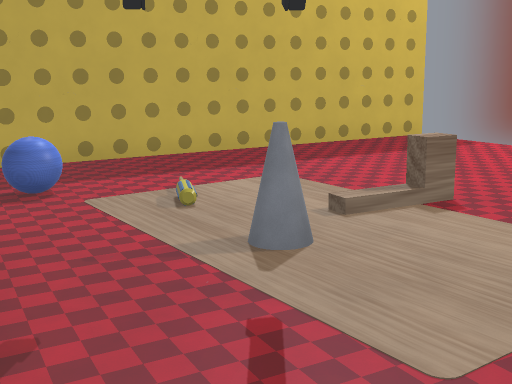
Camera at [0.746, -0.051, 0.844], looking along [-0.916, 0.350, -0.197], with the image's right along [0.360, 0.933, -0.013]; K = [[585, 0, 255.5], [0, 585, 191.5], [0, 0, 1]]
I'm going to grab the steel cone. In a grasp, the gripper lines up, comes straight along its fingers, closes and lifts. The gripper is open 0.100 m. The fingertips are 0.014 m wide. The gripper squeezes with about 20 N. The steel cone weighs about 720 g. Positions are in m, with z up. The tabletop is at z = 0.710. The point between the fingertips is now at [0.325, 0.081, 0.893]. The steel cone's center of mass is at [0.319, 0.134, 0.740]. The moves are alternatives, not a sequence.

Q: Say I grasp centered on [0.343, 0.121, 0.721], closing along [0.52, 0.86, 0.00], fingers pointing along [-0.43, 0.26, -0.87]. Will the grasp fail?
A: Yes

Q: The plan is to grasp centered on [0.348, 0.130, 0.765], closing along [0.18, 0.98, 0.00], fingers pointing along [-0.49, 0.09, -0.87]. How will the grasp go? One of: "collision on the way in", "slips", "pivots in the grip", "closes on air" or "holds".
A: closes on air
